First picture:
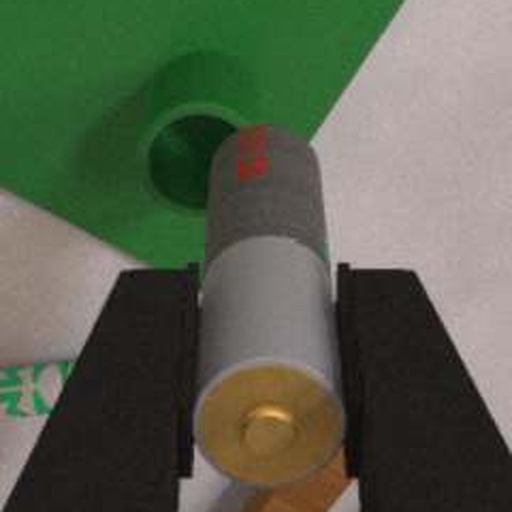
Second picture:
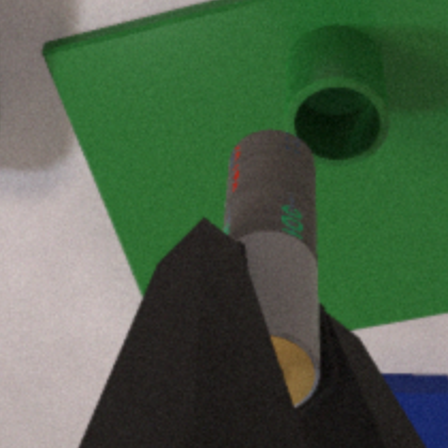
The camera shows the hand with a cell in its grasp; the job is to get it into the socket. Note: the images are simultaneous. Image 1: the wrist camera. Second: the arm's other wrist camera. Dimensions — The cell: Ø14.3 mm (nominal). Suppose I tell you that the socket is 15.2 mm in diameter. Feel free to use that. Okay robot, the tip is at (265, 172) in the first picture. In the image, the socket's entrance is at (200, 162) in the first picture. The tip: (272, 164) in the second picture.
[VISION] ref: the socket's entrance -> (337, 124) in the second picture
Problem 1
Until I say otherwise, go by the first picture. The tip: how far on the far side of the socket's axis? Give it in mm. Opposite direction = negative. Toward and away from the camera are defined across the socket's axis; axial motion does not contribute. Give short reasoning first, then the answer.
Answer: The first picture: tip at (265, 172), socket at (200, 162)
The second picture: tip at (272, 164), socket at (337, 124)
Let g be the gap along the axis, d the offset away from the first picture's camera, and s the offset to the right in the first picture
s ≈ 8.9 mm
In the first picture it looks 0.6 mm out along the axis: 0.45 g + 0.89 d - 0.05 s = 0.6
In the second picture it looks 6.4 mm out along the axis: 0.52 g - 0.56 d - 0.65 s = 6.4
Solving: g = 16.0 mm, d = -6.9 mm
Final answer: -6.9
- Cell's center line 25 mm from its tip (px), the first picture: (267, 277)
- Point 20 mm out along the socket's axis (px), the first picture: (193, 233)
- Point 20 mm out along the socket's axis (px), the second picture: (340, 188)
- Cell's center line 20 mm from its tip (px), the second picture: (269, 236)
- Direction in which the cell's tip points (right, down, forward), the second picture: [0.11, -0.44, 0.89]
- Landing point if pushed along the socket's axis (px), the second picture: (273, 115)
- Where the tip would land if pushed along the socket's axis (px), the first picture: (264, 121)
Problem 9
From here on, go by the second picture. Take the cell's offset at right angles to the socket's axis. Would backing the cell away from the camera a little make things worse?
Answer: No
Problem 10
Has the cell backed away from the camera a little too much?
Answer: No
